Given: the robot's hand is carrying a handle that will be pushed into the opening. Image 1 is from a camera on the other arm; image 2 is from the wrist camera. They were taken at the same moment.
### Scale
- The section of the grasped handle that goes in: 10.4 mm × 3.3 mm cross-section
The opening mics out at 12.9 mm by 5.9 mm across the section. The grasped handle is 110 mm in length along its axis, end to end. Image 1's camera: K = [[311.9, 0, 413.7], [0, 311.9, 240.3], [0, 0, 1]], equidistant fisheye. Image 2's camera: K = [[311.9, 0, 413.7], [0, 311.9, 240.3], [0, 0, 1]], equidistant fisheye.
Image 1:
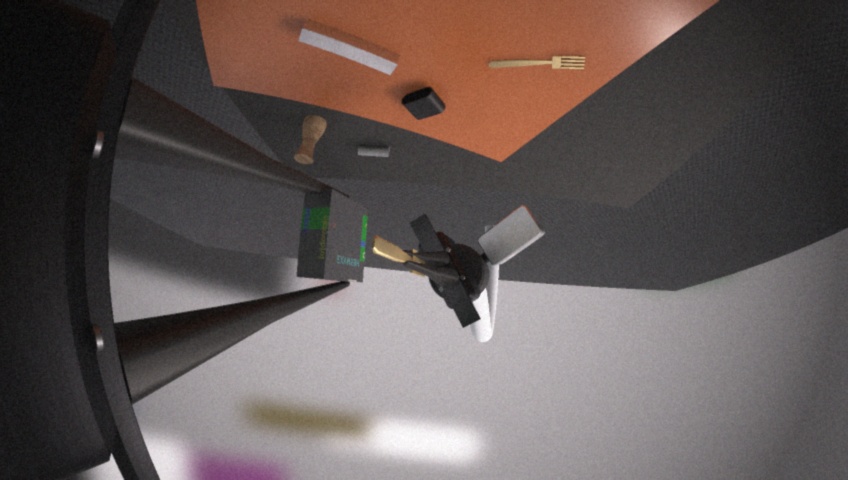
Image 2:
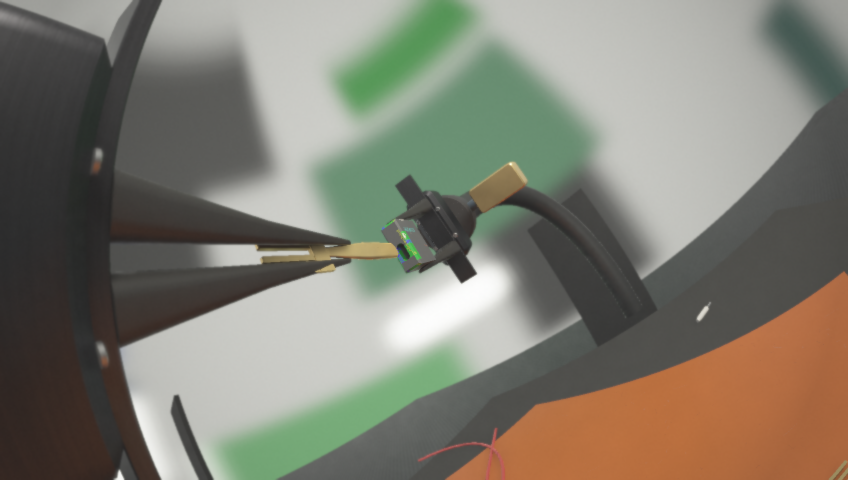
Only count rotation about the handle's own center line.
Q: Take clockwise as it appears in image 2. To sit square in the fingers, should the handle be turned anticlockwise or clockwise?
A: clockwise
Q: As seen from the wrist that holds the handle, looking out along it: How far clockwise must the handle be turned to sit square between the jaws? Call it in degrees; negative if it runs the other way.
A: 29
